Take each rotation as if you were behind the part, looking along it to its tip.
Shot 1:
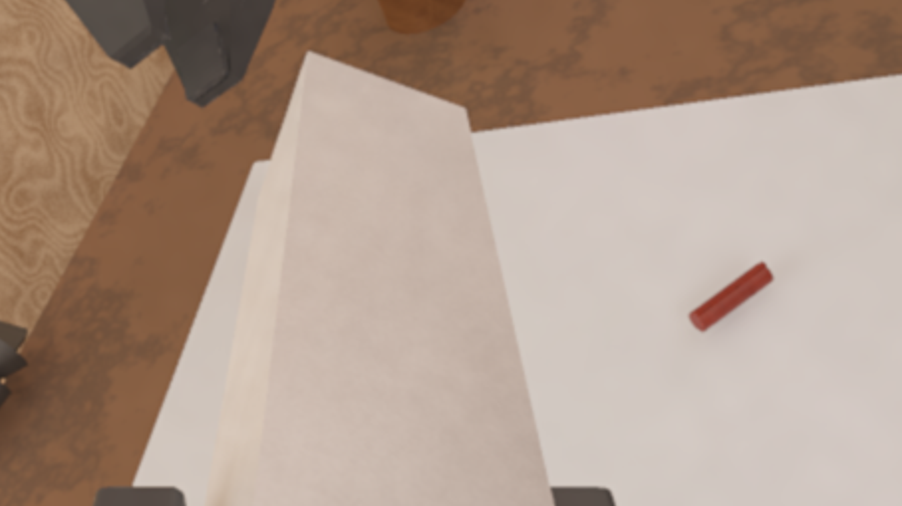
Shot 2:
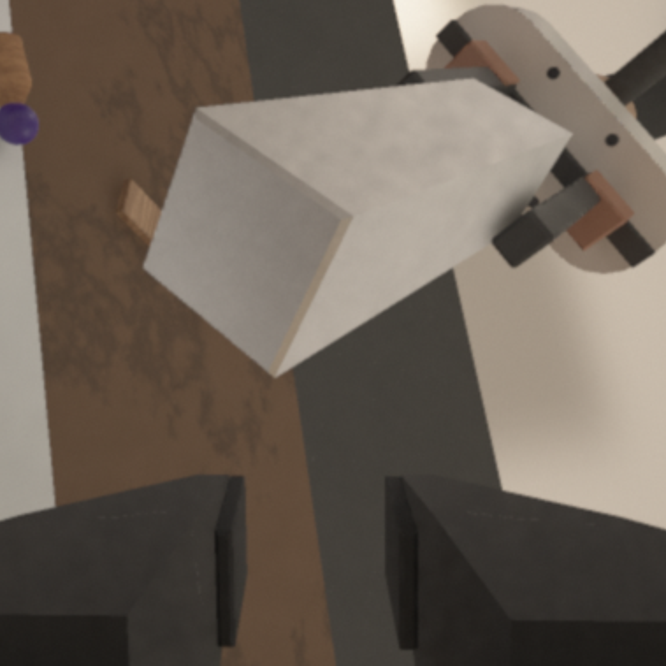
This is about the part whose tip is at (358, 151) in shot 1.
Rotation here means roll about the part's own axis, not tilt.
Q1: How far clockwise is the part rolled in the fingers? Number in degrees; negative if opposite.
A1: 19
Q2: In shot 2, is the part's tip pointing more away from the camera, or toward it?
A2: Toward
